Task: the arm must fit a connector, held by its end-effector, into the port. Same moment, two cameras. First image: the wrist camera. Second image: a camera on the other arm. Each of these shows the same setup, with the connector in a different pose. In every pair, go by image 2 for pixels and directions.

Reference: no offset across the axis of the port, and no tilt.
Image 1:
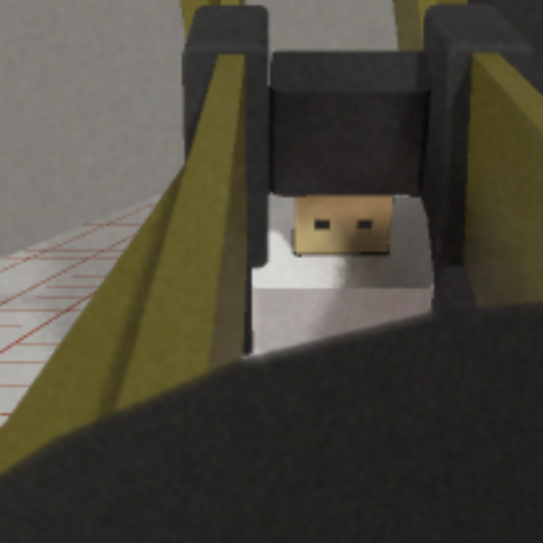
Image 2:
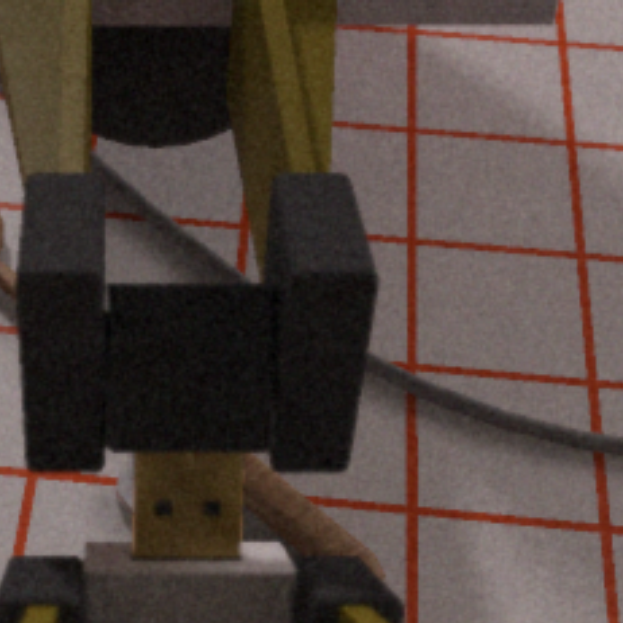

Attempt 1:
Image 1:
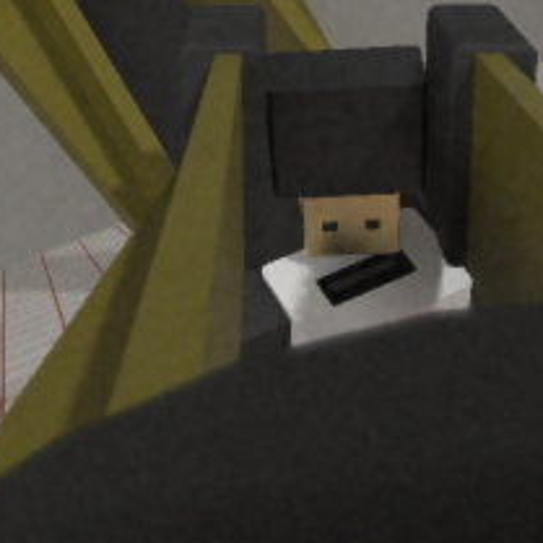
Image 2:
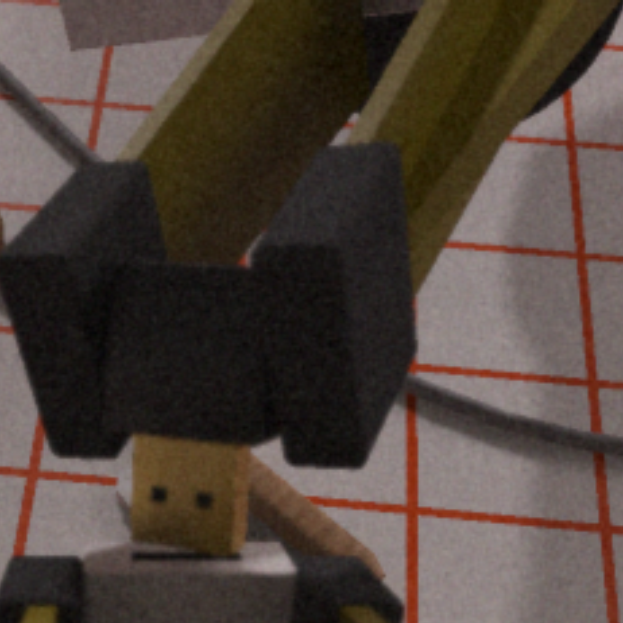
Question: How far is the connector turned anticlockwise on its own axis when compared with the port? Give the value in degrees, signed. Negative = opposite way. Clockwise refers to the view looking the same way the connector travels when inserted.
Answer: -27
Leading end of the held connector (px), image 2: (187, 545)
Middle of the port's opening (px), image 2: (186, 556)

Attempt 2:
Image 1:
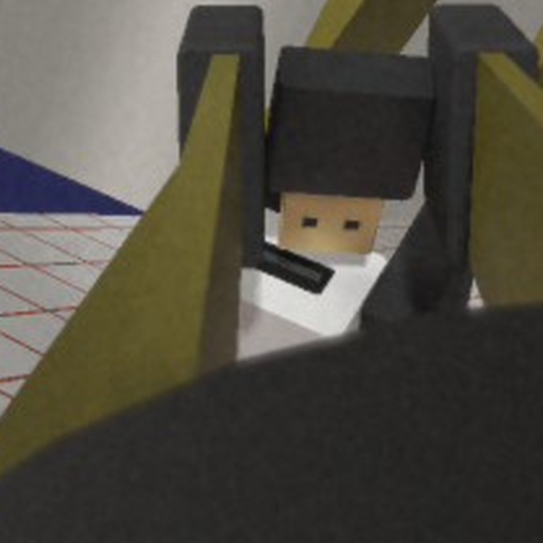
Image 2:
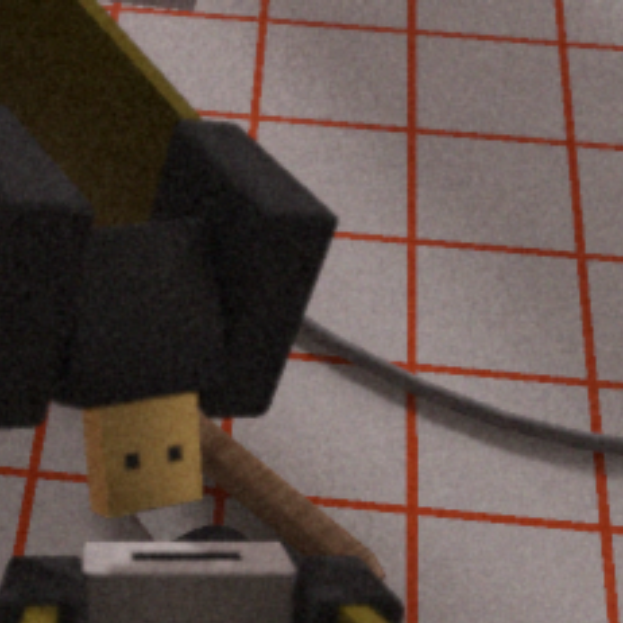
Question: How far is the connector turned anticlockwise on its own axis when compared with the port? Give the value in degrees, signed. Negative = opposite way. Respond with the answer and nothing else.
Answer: 28
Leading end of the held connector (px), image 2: (147, 506)
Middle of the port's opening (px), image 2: (186, 556)

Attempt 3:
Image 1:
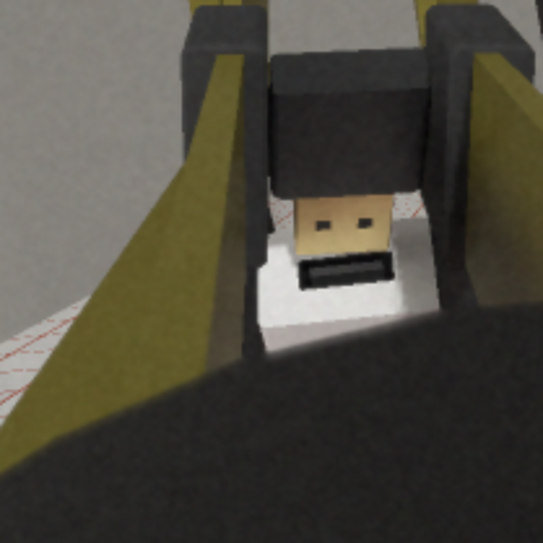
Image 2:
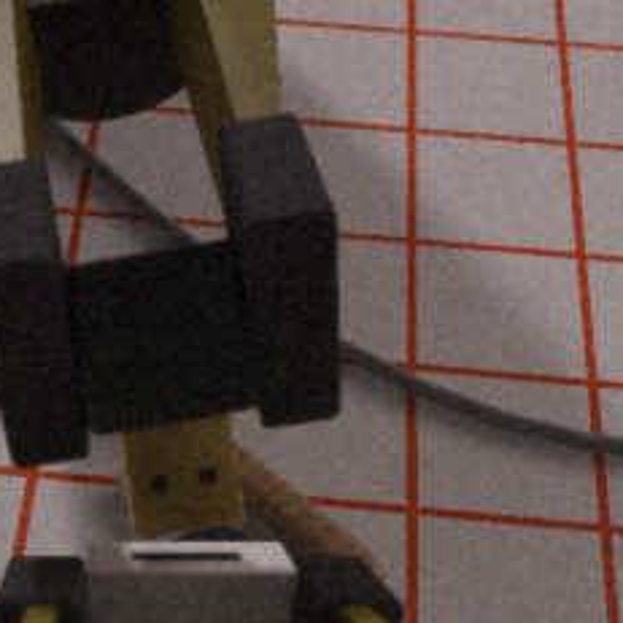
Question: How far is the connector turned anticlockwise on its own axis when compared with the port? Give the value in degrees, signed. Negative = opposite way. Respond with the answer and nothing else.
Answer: 4
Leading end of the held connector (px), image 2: (188, 526)
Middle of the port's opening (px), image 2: (186, 556)

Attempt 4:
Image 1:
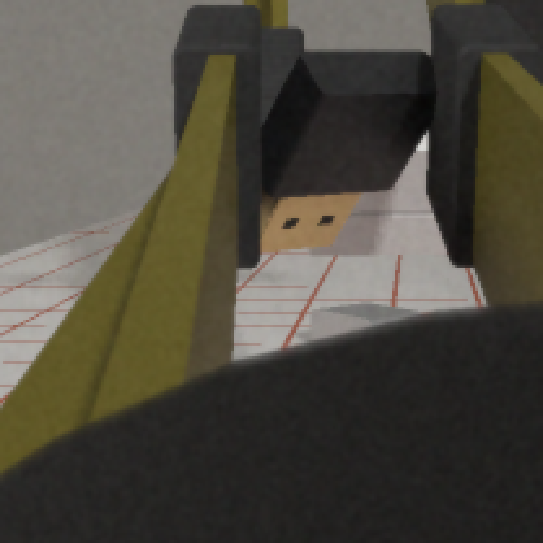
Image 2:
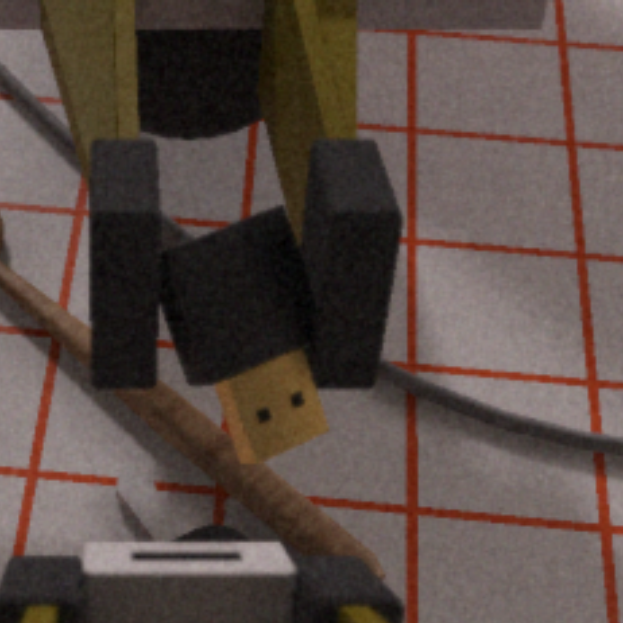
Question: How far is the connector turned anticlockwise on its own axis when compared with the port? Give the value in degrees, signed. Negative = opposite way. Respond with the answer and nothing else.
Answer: 23
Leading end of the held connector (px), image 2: (285, 448)
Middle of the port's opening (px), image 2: (186, 556)
